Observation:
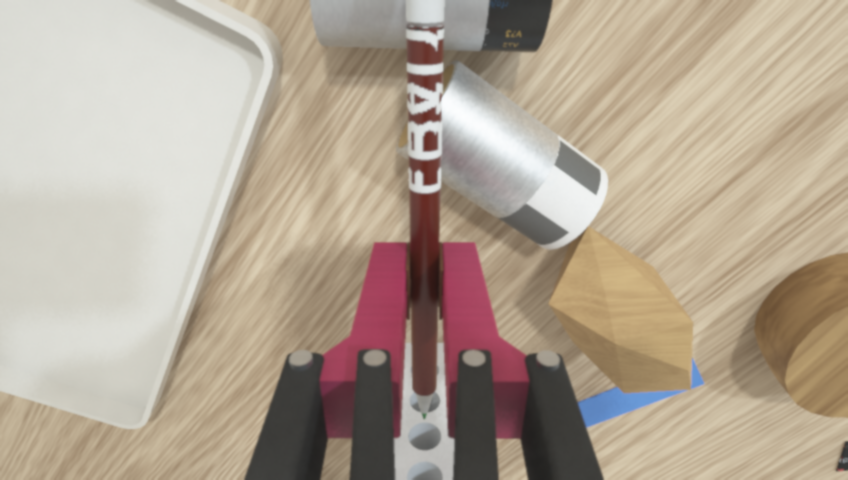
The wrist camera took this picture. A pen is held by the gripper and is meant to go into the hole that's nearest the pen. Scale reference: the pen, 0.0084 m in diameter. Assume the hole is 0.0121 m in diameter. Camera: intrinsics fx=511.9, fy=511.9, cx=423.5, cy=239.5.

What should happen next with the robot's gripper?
It's lined up and straight, so slide it straight in.
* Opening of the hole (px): (424, 436)
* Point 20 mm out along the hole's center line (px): (425, 397)
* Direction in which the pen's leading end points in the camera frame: [0.00, 0.86, 0.51]
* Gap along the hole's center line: 9.4 mm
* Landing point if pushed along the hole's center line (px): (424, 436)
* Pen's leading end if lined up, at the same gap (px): (424, 418)
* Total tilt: 0°
